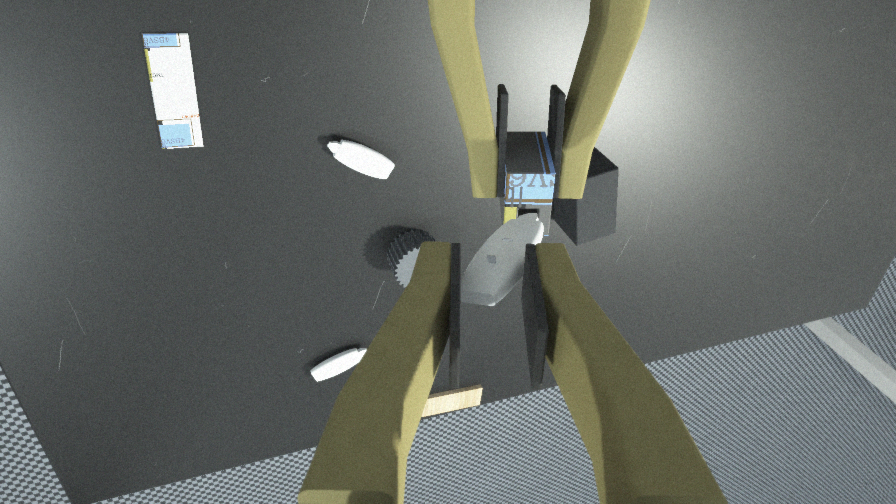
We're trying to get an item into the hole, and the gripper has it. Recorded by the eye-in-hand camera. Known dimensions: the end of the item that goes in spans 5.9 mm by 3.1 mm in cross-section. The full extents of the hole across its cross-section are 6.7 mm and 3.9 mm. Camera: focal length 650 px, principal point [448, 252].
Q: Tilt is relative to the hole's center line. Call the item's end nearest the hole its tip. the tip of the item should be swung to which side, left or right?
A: left

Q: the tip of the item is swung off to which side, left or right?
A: right

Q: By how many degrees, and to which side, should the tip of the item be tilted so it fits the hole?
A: 26° to the left

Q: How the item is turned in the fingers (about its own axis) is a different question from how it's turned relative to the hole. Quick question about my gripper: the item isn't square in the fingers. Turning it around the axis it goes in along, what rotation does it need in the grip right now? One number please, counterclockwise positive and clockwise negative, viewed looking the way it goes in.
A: -14°

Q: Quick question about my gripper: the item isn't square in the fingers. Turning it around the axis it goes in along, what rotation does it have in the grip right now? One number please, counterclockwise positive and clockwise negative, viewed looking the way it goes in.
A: 14°

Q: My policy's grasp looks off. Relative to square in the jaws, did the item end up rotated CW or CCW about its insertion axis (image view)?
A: CCW

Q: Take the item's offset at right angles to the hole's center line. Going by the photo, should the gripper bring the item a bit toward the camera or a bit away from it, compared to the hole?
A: A bit away from the camera, 9 mm.

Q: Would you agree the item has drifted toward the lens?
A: Yes

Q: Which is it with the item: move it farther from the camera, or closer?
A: Move it farther from the camera, 9 mm.

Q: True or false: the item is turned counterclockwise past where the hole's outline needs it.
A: True

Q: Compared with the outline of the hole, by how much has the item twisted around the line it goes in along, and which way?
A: Anticlockwise, 13°.

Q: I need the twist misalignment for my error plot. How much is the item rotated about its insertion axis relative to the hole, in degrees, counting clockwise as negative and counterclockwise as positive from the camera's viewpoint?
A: 13°

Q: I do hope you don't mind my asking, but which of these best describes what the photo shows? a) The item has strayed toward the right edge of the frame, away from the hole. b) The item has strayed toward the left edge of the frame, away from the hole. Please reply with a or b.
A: a

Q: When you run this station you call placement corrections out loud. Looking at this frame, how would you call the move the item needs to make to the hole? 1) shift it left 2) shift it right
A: 1
